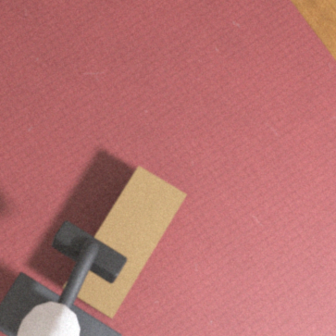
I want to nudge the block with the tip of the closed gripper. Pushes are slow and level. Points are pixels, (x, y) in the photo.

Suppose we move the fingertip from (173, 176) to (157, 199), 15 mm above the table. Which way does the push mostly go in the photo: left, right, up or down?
down

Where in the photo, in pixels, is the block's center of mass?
(124, 242)

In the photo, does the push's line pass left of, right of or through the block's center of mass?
Through it

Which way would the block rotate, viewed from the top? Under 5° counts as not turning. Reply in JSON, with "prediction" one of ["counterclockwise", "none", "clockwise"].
{"prediction": "none"}
